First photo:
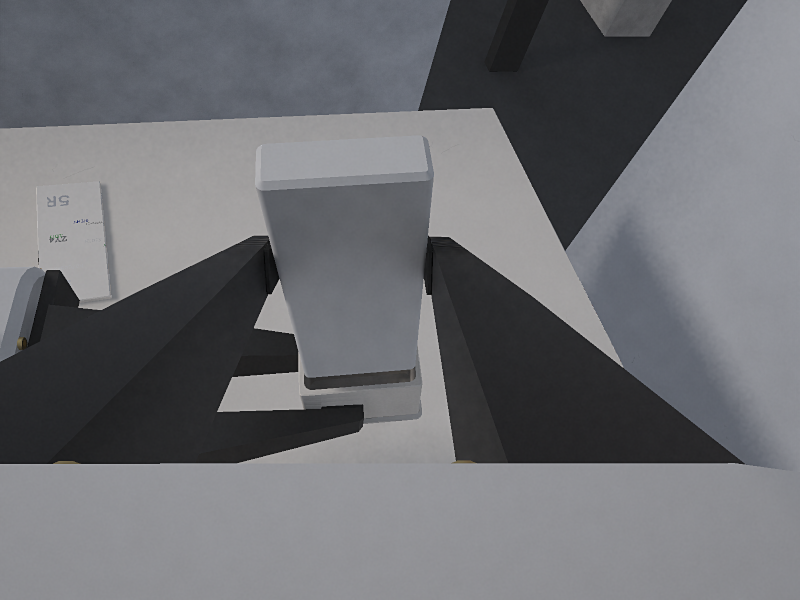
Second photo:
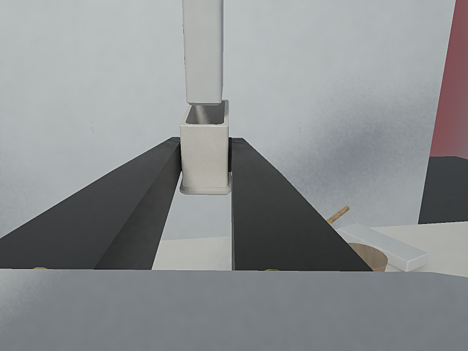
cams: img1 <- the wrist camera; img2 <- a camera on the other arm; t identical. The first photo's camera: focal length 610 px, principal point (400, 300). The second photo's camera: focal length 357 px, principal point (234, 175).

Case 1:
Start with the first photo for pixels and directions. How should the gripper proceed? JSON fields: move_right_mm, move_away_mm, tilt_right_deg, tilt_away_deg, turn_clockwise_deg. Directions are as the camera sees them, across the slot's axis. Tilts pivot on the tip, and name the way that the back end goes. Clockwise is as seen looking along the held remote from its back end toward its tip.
{"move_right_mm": -0.1, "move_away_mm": -0.1, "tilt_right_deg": 0, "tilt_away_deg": 0, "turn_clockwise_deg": 0}

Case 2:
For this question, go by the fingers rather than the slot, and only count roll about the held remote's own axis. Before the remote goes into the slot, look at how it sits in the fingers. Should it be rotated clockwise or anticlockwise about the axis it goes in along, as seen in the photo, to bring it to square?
It should be rotated clockwise.

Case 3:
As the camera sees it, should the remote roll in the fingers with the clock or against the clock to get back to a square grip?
with the clock

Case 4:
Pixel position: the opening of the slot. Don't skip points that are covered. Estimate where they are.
(359, 366)

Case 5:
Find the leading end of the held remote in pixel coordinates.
(359, 357)

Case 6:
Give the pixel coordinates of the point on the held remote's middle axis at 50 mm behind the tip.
(353, 283)

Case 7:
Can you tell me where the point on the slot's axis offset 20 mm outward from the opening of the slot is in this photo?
(357, 341)

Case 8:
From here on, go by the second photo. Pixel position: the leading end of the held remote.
(206, 95)

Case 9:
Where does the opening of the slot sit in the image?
(207, 110)

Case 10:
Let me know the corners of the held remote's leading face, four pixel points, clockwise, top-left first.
(197, 86), (220, 86), (218, 105), (189, 105)

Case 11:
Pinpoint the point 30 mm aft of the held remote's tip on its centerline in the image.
(205, 24)

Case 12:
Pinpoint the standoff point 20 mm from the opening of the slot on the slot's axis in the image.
(206, 66)

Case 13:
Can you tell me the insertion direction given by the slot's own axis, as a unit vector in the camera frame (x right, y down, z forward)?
[-0.02, 0.90, 0.43]

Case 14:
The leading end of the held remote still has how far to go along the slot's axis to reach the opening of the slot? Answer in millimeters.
7 mm

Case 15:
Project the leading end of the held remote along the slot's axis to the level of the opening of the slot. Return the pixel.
(206, 110)

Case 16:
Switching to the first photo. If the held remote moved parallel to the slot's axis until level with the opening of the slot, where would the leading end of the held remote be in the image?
(359, 365)
